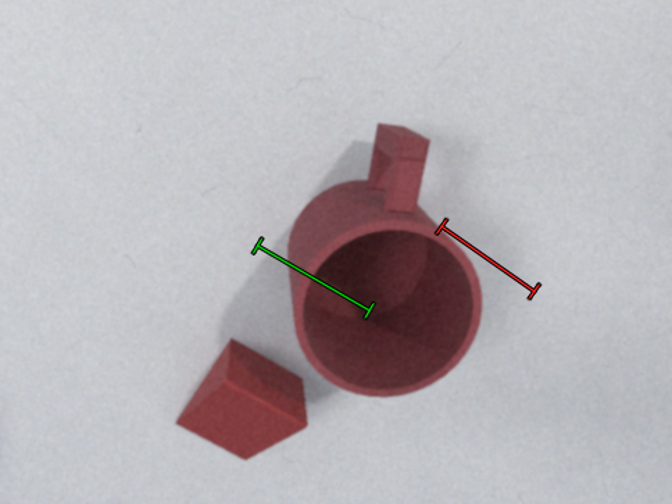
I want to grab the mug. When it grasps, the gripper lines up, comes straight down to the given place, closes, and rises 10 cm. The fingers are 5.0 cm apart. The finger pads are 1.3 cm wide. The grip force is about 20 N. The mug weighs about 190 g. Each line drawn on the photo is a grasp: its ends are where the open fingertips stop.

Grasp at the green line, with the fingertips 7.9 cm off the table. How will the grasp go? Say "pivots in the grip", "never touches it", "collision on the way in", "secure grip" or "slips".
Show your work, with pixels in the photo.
Open fingertips: (257, 245) and (369, 310)
Way in: clear.
The fingers overlap it by 0.5 cm from their tips.
Width at the pads: 0.4 cm
Once gripped, the pads press on it head-on.
Weight: about 190 g
Center of mass: (372, 261), 3.2 cm horizontally from the middle of where it's gripped
The pads can hold that.
Answer: secure grip
